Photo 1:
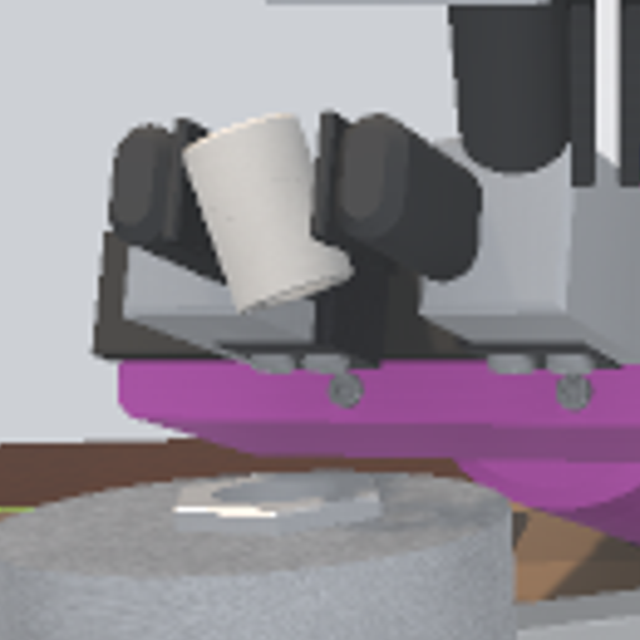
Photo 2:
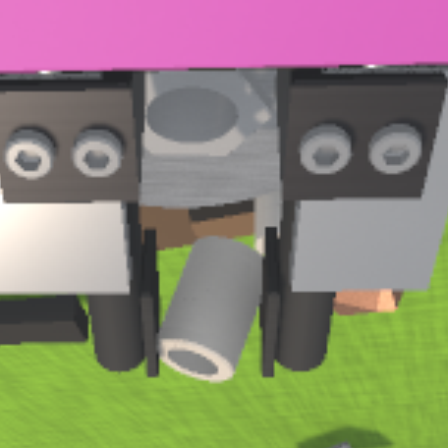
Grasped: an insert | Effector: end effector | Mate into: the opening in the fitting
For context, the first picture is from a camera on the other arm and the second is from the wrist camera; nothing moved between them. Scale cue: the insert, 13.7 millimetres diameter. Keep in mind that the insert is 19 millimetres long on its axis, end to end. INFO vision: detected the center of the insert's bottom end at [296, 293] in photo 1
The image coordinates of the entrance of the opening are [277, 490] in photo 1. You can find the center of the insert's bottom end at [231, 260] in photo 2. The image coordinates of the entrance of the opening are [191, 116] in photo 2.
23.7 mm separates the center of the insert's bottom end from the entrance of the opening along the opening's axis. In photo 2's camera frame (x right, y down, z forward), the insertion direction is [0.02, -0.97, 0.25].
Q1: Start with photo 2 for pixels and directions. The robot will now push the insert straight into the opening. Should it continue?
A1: No. Swing the insert's tail end 19° right, pivoting on its leading end. Move the insert 7 mm left and 5 mm to the near side. Then slide it straight in.
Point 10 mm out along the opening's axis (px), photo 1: [272, 406]
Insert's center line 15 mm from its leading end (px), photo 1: [251, 168]
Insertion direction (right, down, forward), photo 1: [0.05, 0.99, 0.14]
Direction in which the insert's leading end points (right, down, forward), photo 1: [0.34, 0.94, -0.02]
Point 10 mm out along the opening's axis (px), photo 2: [191, 170]
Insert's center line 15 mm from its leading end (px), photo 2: [201, 340]
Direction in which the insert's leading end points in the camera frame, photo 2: [0.34, -0.91, 0.25]
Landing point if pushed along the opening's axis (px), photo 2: [231, 133]
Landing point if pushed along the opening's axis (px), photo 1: [308, 500]

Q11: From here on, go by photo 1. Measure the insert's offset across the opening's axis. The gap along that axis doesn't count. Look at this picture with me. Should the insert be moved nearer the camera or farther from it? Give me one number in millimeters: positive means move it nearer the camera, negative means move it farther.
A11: -8 mm

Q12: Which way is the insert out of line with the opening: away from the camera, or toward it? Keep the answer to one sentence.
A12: It is out of line toward the camera.

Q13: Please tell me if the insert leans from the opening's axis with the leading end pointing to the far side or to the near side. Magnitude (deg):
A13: Near side, 11°
